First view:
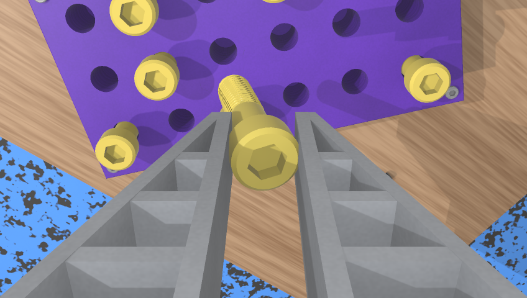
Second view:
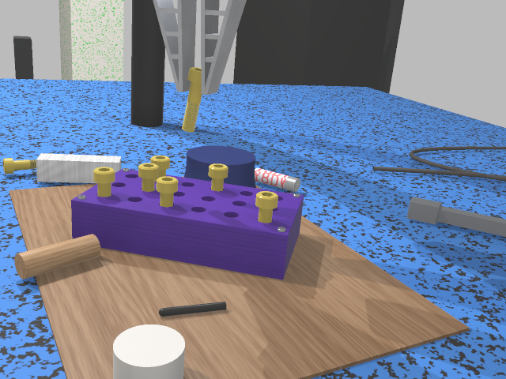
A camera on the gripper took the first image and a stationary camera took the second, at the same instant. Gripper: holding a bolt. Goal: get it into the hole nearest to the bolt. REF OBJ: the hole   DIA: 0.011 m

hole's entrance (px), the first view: [223, 51]
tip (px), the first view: [233, 89]
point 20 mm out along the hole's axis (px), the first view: [221, 66]
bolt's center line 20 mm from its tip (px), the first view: [246, 115]
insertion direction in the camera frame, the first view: [-0.04, -0.45, 0.89]
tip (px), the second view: [188, 129]
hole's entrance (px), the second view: [177, 193]
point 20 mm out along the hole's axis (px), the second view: [178, 169]
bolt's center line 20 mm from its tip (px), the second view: [193, 104]
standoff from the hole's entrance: 0.0513 m
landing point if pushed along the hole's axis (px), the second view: [185, 194]
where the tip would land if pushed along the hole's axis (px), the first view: [235, 44]
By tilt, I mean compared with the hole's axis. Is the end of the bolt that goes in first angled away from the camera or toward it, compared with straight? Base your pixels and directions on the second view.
away
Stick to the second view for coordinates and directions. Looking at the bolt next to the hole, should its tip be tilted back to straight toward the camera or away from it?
Its tip should be tilted back toward the camera.
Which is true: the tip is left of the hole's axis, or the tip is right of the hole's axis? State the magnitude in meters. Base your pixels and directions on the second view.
0.0056 m right
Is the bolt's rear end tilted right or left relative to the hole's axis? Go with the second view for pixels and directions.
right
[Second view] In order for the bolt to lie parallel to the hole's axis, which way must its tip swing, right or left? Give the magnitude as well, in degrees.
8° right
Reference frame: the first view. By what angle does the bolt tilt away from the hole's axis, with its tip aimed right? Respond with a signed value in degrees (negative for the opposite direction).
-10
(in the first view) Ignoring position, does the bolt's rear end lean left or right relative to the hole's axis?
right
